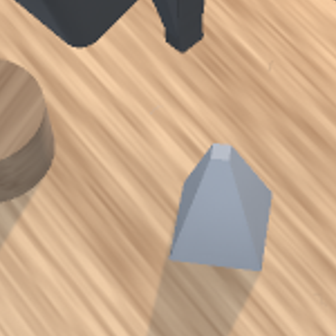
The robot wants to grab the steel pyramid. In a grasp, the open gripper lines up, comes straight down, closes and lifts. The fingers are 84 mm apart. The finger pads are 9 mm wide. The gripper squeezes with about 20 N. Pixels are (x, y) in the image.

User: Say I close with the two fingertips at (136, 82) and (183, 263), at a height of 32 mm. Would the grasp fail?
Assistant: Yes
